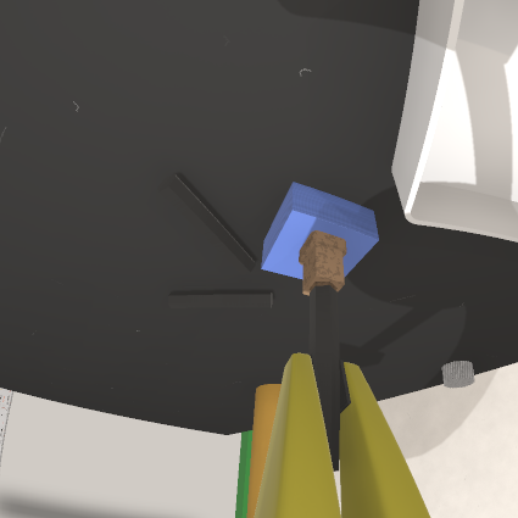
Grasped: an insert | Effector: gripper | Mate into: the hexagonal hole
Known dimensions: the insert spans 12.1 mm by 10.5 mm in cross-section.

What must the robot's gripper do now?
It's lined up and straight, so slide it straight in.
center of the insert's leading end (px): [323, 292]
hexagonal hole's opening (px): [323, 288]
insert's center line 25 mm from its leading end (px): [324, 344]
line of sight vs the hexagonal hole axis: 56°
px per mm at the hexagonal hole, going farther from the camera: 1.3
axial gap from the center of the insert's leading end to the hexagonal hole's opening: 2 mm
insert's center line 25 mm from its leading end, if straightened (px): [323, 344]
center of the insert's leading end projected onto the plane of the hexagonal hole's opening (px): [323, 288]
